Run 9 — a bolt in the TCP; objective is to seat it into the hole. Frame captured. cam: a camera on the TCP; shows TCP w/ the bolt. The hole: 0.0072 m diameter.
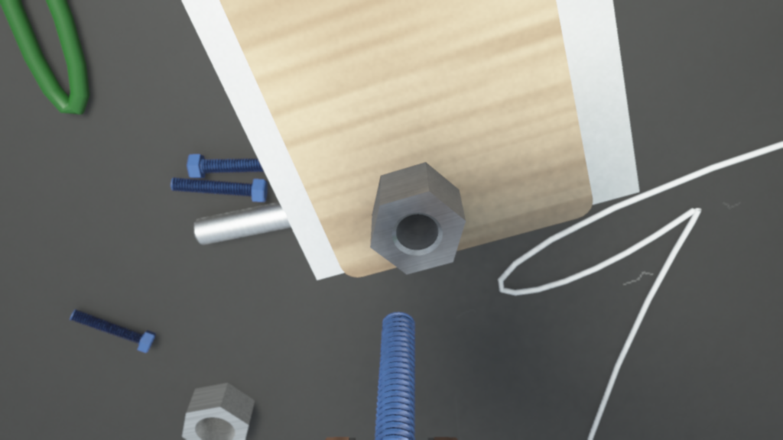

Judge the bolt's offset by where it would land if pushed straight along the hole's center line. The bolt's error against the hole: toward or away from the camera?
Away

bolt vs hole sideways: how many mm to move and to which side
3.8 mm, right

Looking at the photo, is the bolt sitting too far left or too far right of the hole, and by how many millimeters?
Too far left, 3.8 mm

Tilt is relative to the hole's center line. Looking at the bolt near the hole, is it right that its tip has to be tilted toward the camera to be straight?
No

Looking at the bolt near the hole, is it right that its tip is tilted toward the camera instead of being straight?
Yes

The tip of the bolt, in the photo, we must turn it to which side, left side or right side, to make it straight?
left
